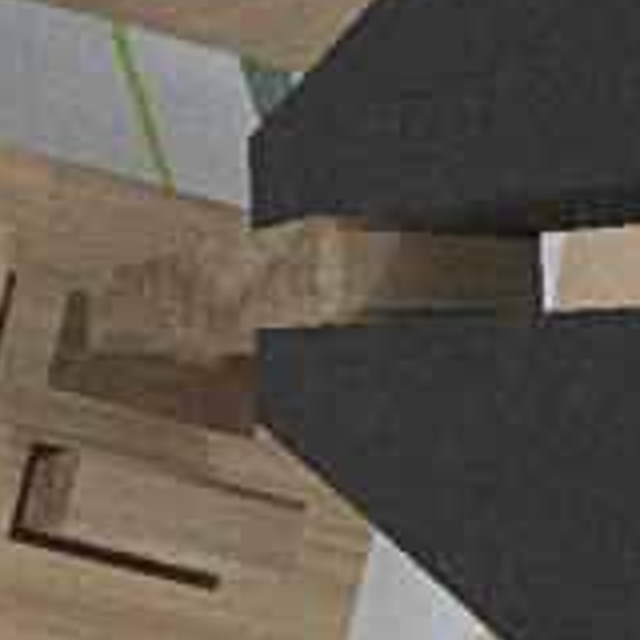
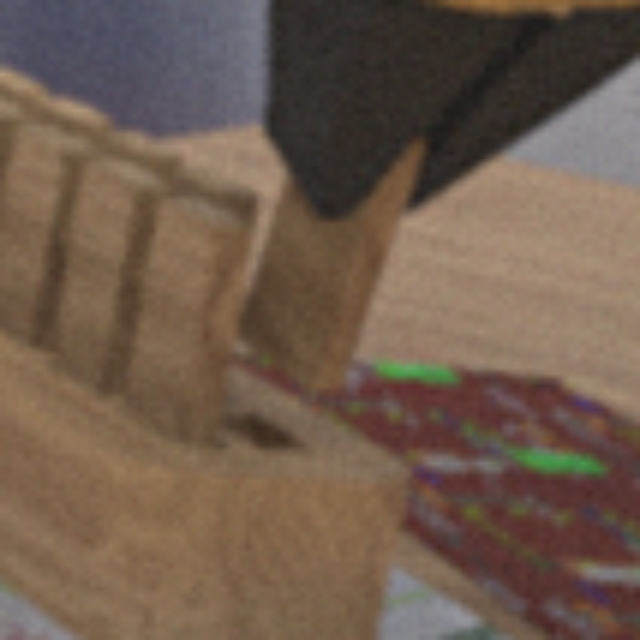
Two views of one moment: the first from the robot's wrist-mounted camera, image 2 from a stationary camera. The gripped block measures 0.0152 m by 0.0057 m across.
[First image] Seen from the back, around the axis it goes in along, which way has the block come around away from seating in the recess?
Counterclockwise

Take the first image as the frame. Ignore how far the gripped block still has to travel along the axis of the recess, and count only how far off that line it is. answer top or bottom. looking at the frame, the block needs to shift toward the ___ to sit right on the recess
bottom

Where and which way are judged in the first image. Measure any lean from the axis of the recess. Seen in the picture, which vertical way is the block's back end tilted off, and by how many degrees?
Down, 3°

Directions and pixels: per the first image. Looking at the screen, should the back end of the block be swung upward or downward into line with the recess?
upward

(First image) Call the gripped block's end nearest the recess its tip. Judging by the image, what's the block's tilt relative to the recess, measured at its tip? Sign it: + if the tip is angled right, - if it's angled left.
-14°

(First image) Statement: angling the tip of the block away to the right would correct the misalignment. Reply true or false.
true
